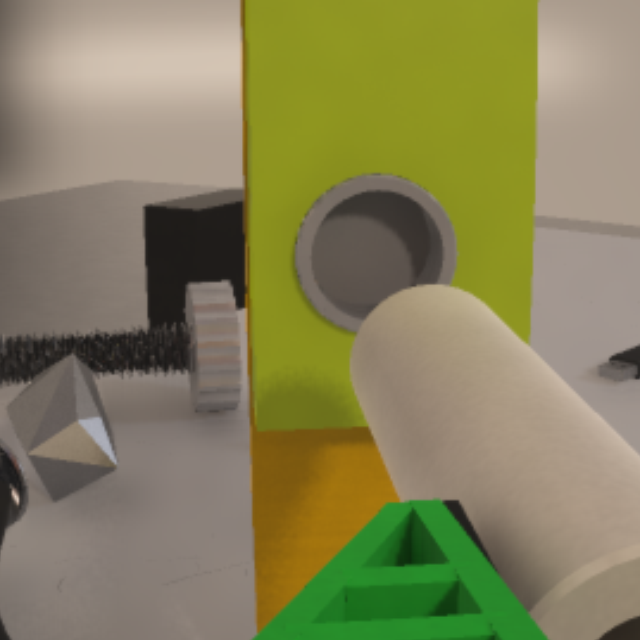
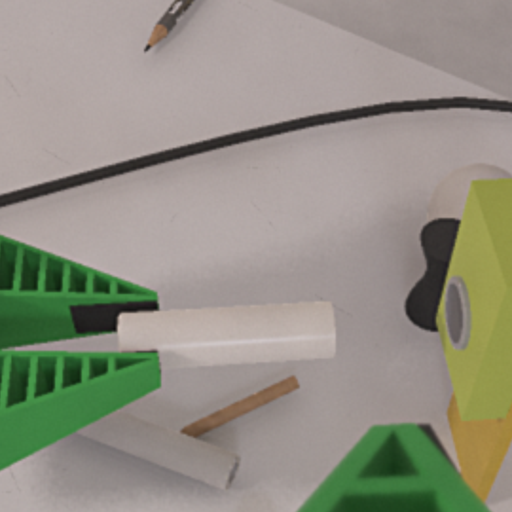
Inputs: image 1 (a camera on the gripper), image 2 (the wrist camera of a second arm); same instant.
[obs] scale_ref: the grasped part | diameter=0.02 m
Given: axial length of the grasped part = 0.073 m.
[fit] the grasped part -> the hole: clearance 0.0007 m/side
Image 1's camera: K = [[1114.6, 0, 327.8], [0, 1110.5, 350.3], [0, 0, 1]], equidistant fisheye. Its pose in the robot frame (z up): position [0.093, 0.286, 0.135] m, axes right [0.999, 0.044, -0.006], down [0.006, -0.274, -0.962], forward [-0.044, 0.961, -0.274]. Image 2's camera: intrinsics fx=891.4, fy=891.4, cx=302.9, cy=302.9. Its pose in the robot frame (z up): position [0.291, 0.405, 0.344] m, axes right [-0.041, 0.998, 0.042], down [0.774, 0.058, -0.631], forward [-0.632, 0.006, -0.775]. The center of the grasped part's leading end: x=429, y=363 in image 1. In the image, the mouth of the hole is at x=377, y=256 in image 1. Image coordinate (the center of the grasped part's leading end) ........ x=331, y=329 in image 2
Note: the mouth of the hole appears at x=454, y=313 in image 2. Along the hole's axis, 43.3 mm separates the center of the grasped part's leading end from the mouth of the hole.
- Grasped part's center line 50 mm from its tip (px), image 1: x=546, y=534
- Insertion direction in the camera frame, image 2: [0.99, -0.06, 0.10]
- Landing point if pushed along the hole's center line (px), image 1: x=377, y=287
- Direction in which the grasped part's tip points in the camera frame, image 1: [-0.11, -0.27, 0.96]
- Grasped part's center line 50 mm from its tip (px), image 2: x=188, y=338
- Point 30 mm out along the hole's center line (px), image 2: x=370, y=318
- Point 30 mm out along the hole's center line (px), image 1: x=411, y=298
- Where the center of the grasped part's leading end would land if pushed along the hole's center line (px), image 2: x=451, y=321

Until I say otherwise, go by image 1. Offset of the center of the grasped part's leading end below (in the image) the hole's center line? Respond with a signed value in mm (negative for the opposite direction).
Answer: 5

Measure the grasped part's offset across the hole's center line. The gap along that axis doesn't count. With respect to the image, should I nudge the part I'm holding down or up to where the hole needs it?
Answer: up

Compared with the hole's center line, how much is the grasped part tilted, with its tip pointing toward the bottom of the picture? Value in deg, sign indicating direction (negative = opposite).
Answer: 0
